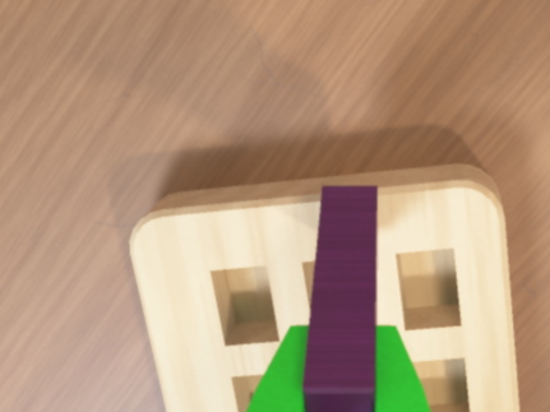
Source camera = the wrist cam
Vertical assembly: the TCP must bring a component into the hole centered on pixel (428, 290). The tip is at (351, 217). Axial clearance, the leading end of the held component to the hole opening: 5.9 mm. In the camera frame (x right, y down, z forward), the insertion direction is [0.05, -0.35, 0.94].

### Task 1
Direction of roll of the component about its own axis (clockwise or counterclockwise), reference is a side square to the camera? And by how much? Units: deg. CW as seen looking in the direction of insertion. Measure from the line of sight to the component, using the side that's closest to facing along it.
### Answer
Counterclockwise, 4 degrees
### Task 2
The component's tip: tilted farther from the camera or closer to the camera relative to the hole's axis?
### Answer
Closer
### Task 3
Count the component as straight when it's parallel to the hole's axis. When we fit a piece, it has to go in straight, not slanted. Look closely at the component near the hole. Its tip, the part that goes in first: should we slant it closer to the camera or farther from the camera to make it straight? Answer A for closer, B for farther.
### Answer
B
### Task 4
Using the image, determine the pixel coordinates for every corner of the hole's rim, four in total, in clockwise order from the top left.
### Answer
(395, 253), (454, 247), (461, 326), (404, 331)
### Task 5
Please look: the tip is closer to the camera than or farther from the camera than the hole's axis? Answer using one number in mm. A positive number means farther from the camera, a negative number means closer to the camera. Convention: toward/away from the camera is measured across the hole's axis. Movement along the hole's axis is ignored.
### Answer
-14.5
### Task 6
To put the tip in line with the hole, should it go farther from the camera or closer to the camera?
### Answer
Farther
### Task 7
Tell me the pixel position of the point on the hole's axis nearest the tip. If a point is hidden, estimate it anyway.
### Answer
(428, 301)
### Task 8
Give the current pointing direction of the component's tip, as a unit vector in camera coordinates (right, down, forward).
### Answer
[0.00, -0.63, 0.77]
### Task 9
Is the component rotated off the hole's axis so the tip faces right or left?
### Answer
Left
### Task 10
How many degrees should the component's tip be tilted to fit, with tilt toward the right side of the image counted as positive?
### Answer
5°
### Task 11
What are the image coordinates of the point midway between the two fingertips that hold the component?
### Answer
(344, 344)
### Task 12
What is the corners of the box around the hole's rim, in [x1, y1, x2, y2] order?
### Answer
[395, 247, 461, 331]
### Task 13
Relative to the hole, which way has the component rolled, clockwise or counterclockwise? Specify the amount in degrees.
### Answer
Clockwise, 7 degrees
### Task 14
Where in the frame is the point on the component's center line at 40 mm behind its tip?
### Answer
(342, 376)
